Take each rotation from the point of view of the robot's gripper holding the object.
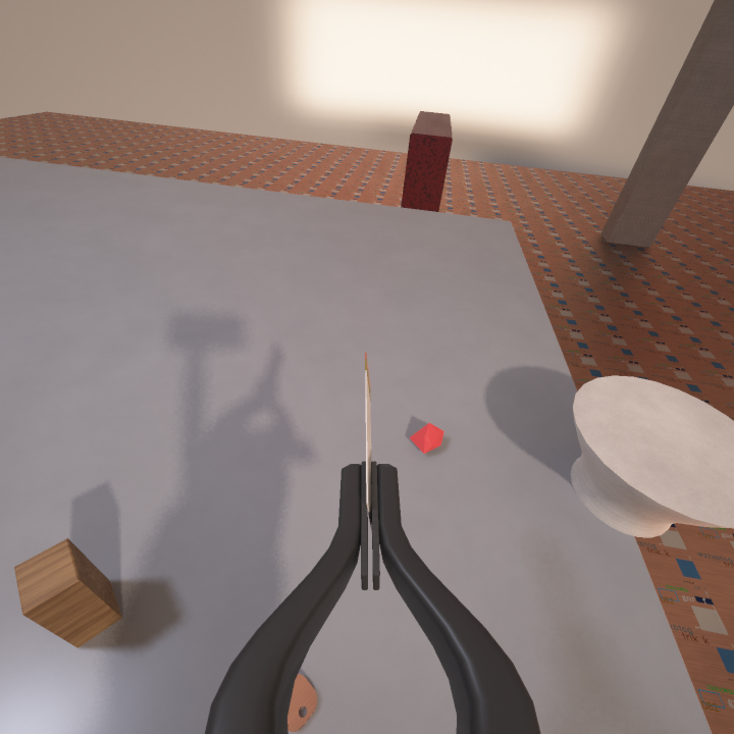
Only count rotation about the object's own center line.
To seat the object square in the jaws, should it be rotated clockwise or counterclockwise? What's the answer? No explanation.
clockwise
